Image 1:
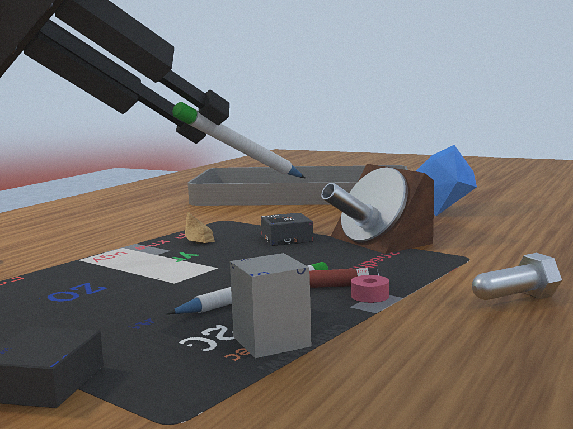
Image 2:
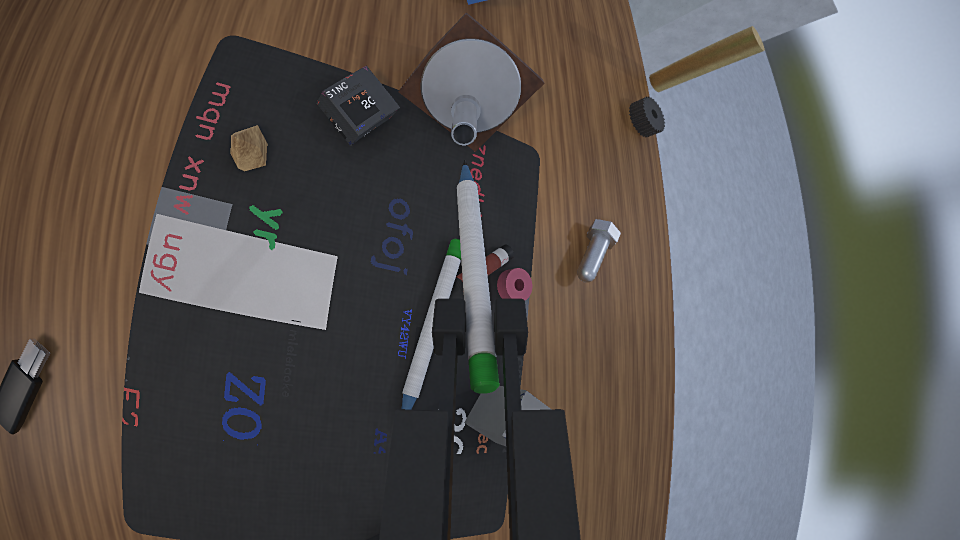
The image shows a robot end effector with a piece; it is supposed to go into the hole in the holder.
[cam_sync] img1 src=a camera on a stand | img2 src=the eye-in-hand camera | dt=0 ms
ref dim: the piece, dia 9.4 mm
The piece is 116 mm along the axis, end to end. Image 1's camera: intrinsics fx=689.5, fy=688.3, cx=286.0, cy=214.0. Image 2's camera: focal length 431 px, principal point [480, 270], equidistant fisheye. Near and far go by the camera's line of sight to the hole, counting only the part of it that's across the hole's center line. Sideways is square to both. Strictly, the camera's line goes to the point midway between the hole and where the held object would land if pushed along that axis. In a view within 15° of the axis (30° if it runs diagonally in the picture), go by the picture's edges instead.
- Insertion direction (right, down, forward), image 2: [0.00, -0.64, 0.77]

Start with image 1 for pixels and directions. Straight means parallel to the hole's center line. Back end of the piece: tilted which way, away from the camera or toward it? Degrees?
Toward the camera, 13°

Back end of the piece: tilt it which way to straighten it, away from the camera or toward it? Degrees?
Away from the camera, 13°

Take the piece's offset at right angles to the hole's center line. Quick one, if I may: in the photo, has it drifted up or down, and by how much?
Down, 1.4 mm

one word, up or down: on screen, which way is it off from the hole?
down
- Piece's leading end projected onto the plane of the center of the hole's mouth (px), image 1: [329, 194]
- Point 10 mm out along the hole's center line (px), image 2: [463, 141]
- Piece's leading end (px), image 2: [464, 160]

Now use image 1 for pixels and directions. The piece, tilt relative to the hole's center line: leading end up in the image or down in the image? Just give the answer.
Up
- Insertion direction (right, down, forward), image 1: [0.71, 0.44, 0.55]
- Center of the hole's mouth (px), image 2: [463, 134]
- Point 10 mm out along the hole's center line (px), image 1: [318, 184]
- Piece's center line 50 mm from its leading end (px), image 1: [256, 151]
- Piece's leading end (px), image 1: [304, 177]

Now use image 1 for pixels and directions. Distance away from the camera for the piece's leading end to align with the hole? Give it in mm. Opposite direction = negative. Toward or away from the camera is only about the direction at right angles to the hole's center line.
4.1
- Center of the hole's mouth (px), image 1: [328, 191]
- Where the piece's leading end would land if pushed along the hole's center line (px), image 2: [466, 141]
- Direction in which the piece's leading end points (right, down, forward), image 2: [-0.08, -0.79, 0.61]
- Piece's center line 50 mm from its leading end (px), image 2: [471, 235]

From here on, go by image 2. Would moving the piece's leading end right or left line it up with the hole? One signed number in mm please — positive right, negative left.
-1.6

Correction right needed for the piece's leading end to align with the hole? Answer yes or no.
No
